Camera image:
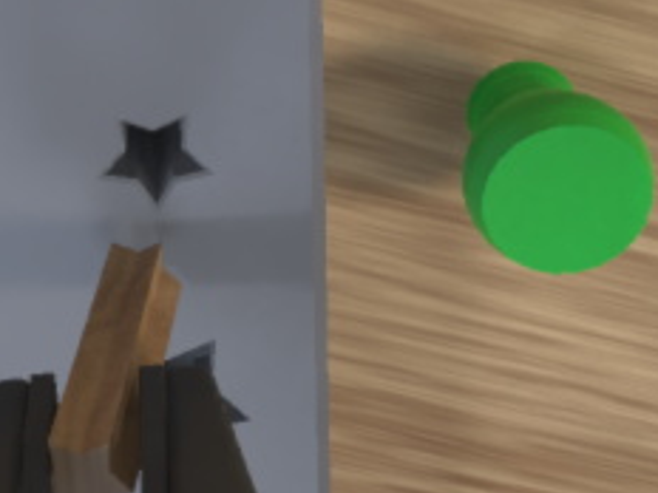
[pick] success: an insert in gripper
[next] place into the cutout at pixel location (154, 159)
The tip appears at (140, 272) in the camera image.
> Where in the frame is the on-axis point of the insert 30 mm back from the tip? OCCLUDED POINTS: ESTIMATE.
(89, 455)
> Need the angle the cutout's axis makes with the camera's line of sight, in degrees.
28°
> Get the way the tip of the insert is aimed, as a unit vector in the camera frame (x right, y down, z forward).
[0.17, -0.31, 0.93]
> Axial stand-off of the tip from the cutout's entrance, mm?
4 mm
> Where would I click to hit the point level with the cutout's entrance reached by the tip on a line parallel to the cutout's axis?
(139, 249)
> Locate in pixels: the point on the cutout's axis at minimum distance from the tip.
(154, 180)
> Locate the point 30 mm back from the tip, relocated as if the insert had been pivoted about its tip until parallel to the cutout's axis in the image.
(142, 465)
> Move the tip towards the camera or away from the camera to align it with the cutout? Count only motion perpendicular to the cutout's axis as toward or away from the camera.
Towards
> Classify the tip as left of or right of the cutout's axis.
Left
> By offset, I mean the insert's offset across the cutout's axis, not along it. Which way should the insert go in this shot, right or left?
It should go right.
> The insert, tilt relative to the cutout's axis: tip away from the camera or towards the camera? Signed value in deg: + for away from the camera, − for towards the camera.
1
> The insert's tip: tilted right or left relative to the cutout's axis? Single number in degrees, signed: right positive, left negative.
9
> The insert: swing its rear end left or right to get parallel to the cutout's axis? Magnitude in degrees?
Right, 9°
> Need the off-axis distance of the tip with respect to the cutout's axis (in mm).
11 mm
